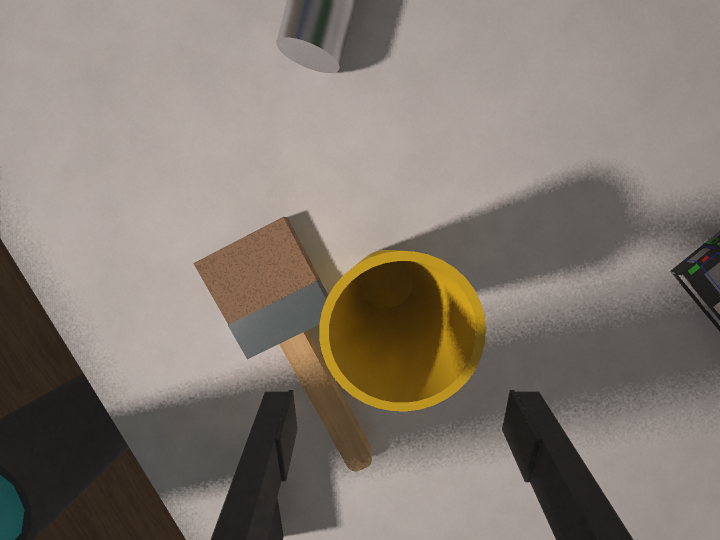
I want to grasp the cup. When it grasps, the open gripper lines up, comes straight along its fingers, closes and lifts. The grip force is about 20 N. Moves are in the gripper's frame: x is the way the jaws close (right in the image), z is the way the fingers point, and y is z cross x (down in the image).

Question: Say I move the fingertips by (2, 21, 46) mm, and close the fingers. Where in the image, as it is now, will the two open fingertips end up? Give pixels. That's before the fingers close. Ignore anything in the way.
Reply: (323, 368) and (465, 367)

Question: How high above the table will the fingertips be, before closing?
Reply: 81 mm

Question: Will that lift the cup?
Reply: No
